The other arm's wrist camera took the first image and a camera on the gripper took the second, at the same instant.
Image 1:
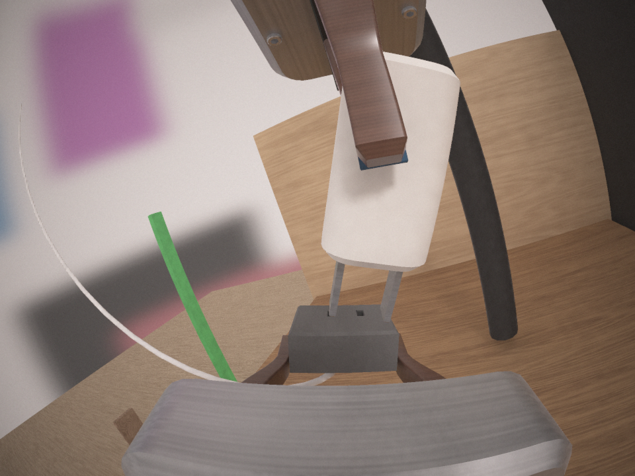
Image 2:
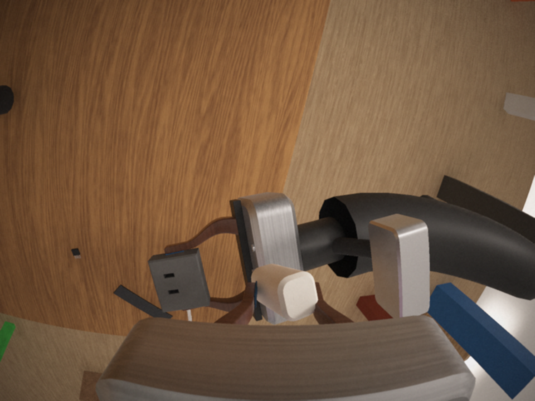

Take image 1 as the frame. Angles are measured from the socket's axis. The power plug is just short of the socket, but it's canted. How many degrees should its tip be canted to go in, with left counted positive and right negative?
-10°

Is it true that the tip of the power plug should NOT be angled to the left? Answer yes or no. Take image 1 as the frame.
yes

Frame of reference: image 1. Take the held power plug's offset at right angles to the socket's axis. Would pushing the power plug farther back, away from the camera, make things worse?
No

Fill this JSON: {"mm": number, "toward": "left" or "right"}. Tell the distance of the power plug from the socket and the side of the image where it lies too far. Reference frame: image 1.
{"mm": 4.0, "toward": "right"}

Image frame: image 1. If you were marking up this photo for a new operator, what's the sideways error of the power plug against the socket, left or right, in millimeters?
Right, 4.0 mm

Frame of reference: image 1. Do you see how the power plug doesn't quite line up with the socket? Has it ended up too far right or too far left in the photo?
It's ended up too far right.

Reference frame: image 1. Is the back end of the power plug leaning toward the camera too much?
Yes

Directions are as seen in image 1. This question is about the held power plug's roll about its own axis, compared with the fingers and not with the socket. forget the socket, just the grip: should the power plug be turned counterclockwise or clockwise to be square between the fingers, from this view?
clockwise
